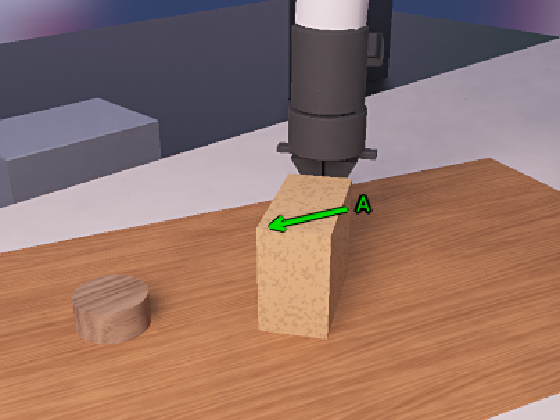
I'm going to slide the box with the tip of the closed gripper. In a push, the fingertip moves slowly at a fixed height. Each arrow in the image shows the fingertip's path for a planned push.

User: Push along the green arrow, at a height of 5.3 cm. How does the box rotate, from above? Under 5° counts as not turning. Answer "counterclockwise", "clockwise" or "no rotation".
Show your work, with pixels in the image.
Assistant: The push goes from [345, 209] to [271, 226].
In the image, it goes mostly left.
The center of mass is at [306, 252]. Projected to the push's height, it's at [306, 242].
The push's line passes above the center of mass.
Pushing left, above the center of mass, turns it counterclockwise.
Answer: counterclockwise
